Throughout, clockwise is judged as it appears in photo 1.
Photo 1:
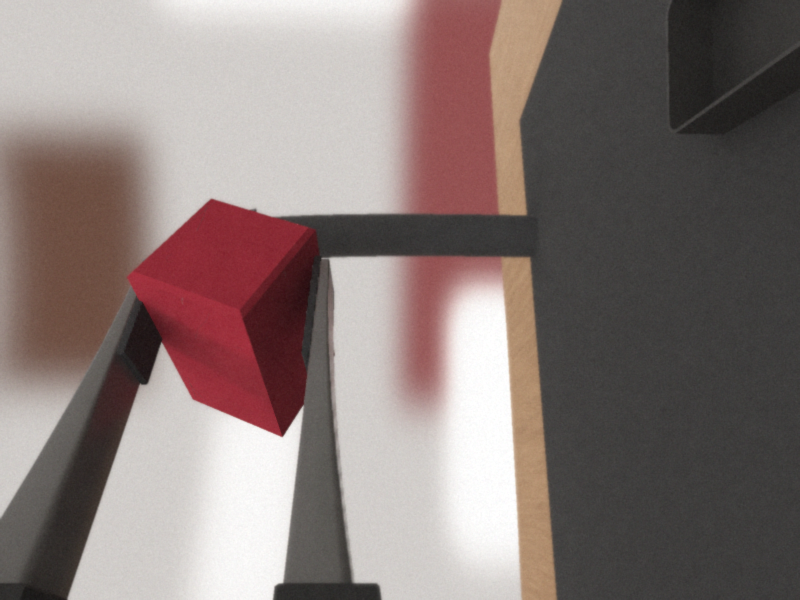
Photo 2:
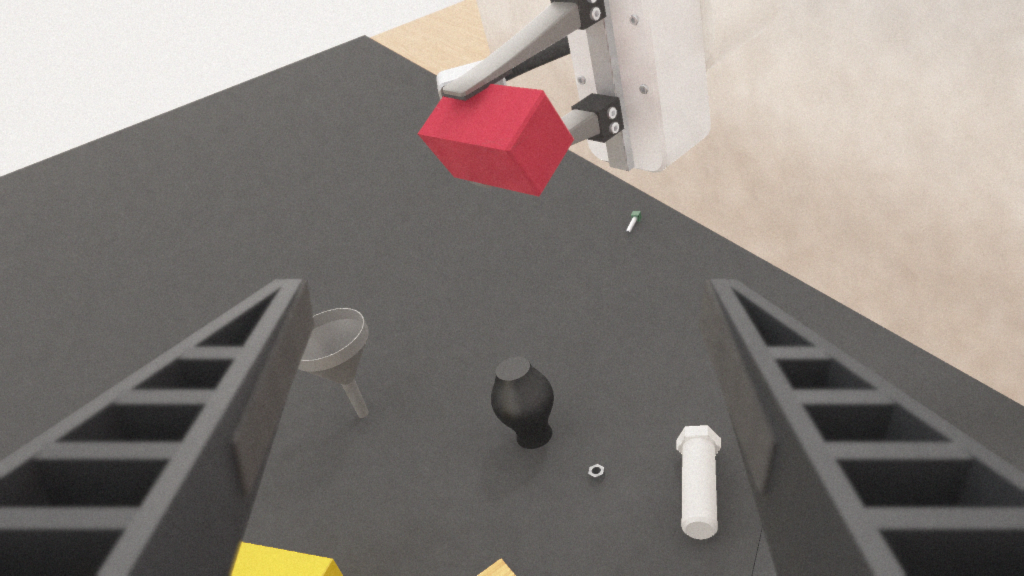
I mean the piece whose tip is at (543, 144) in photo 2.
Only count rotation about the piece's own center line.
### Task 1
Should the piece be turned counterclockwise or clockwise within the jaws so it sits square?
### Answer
counterclockwise
